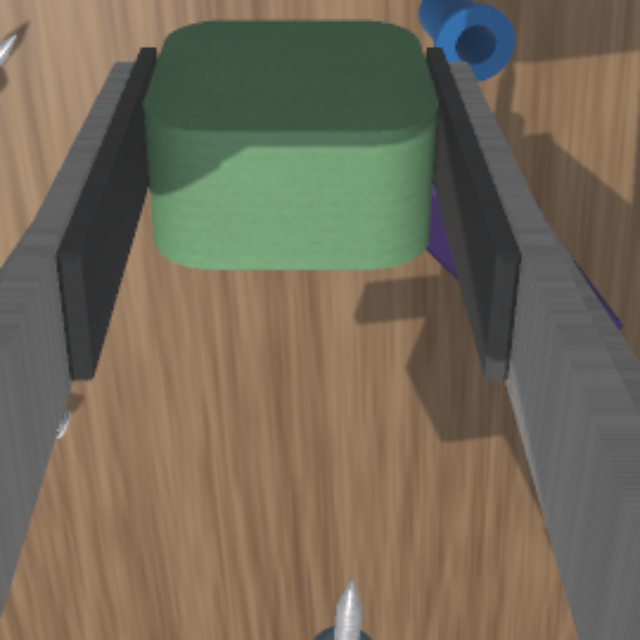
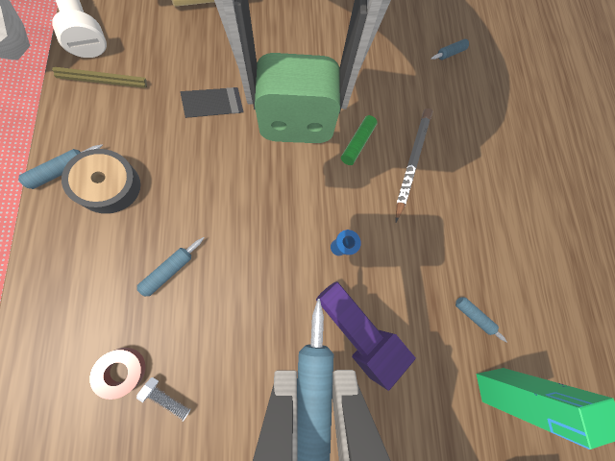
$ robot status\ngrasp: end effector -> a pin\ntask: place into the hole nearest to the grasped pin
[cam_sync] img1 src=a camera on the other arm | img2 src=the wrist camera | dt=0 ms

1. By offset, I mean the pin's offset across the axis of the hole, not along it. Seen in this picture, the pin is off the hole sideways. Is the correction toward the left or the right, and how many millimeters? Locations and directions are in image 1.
Toward the left, 1.7 mm

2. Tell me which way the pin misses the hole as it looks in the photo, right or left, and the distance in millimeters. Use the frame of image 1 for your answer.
Right, 1.7 millimeters

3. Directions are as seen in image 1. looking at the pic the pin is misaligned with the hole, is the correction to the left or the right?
to the left

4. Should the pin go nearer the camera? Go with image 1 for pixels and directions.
No

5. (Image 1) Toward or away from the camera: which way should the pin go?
Away from the camera

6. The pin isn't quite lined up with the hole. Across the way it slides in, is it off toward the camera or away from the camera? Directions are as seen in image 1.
toward

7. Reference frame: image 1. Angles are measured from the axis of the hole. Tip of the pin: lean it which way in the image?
Left

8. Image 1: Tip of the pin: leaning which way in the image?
Right

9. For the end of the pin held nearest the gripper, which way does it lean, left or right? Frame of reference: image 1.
left
